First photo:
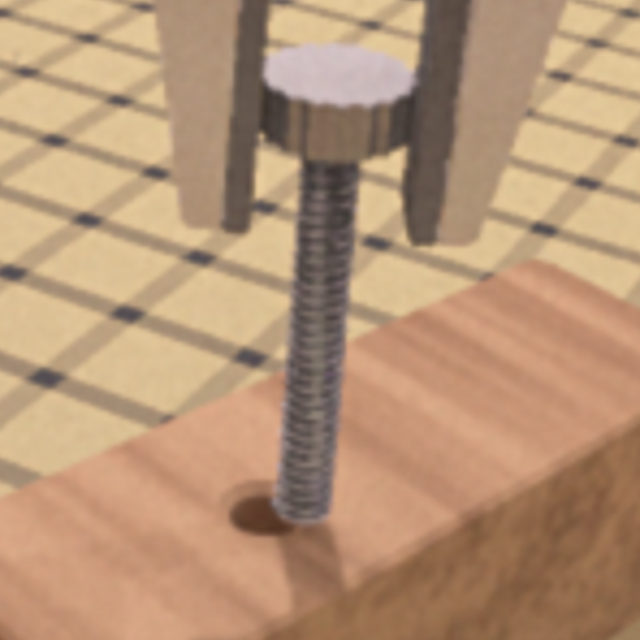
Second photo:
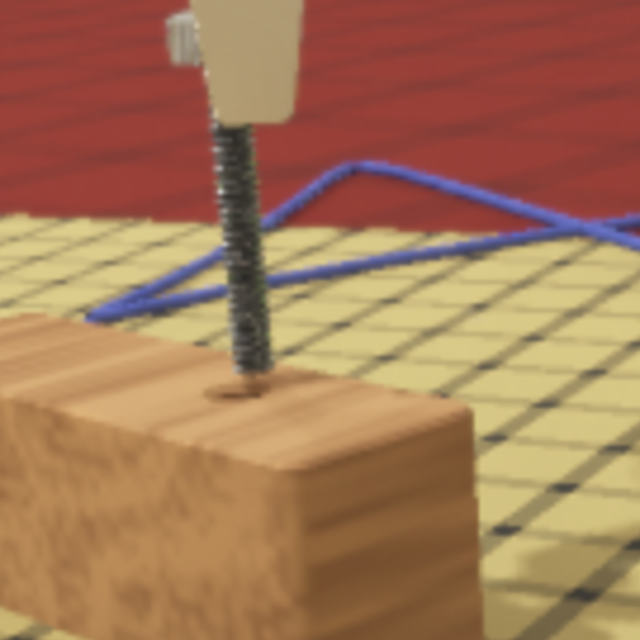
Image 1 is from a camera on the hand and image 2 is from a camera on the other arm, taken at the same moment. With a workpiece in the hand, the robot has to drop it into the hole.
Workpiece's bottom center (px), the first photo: (303, 509)
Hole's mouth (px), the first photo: (264, 507)
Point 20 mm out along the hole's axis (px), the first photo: (286, 252)
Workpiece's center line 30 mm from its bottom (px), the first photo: (335, 103)
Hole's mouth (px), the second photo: (237, 391)
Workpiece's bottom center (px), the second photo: (254, 370)
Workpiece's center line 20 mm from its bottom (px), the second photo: (234, 150)
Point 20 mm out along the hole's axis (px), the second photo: (219, 169)
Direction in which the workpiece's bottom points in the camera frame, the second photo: [0.10, 0.96, 0.26]
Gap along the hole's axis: 1 mm
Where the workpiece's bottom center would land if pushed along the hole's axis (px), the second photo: (254, 382)
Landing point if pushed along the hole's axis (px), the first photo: (301, 523)
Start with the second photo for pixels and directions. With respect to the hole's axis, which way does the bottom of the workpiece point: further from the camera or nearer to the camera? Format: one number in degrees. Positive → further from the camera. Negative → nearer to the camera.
1
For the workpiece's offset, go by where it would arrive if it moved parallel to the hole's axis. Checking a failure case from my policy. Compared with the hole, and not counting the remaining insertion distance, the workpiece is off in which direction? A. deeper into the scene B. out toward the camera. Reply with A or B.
A
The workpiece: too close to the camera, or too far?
Too far
